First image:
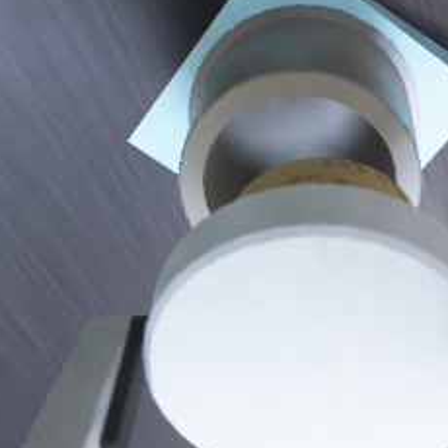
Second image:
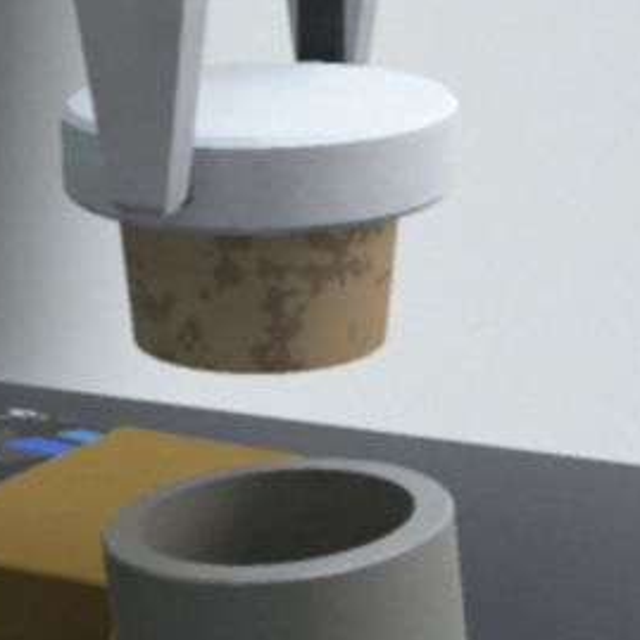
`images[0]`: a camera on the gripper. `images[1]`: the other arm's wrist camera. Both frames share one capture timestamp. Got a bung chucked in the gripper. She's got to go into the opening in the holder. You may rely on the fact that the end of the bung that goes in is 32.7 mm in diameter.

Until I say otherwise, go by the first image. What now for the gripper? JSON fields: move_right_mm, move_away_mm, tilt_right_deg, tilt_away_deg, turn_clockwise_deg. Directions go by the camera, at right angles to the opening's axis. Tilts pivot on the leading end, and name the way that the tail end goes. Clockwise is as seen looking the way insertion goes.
{"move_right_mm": -4.2, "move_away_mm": 1.4, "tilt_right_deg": 0, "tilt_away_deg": -6, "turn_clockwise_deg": 0}
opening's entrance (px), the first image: (299, 187)
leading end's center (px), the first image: (323, 242)
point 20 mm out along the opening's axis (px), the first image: (295, 245)
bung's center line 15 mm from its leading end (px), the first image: (321, 304)
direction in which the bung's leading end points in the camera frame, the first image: [0.03, -0.60, 0.80]
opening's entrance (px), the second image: (274, 514)
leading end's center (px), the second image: (259, 334)
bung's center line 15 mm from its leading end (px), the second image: (257, 213)
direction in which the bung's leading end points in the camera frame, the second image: [0.04, 0.96, 0.27]
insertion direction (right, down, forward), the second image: [0.13, 0.97, 0.21]
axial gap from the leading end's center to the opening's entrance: 21.2 mm
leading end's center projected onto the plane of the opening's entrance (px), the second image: (278, 501)
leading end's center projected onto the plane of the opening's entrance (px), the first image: (324, 180)
